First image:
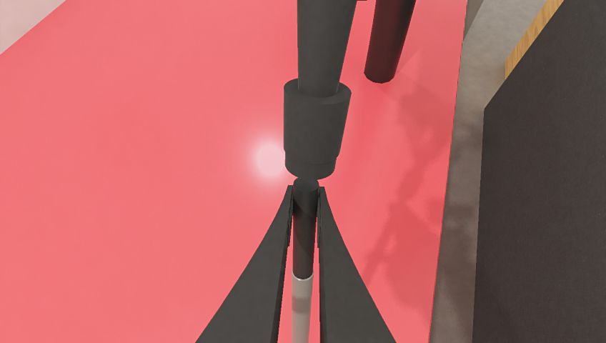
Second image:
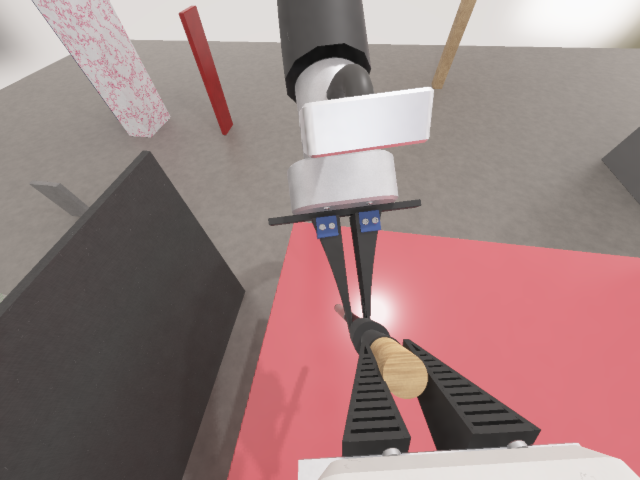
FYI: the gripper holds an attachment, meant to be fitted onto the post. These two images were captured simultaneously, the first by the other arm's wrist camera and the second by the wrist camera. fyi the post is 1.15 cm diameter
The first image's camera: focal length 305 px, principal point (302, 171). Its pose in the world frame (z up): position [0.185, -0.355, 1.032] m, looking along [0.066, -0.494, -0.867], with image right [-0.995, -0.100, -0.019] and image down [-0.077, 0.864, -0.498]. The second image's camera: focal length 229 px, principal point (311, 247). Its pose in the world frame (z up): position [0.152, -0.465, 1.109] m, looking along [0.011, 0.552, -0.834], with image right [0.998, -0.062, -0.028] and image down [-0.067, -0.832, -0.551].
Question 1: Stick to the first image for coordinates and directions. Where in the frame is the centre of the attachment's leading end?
(310, 164)
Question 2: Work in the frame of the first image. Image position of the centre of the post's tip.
(306, 183)
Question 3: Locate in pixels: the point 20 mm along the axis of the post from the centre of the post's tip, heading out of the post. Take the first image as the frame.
(307, 145)
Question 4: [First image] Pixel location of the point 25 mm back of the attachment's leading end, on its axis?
(315, 111)
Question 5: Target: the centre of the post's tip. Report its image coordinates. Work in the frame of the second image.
(361, 327)
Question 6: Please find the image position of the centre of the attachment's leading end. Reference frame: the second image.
(362, 331)
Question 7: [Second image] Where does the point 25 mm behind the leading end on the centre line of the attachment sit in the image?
(369, 338)
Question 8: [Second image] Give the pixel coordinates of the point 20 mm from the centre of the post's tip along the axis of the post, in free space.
(367, 331)
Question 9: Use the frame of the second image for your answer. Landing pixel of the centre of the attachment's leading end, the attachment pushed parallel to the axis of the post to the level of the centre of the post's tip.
(360, 329)
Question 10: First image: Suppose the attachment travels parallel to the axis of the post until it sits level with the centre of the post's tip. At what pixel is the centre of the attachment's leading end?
(309, 181)
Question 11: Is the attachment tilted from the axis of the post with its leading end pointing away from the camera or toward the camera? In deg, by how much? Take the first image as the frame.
1.3° away
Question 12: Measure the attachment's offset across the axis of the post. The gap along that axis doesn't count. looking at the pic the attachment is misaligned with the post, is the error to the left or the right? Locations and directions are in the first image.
to the right
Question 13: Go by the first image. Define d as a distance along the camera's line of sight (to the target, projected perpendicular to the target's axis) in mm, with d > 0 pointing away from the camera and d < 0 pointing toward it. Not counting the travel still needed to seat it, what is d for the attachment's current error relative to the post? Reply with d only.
2
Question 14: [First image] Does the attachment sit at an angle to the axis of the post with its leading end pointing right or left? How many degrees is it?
2.6° left
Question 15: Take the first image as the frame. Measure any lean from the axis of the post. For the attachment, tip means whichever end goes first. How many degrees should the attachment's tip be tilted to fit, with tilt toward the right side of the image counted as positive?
2.6°
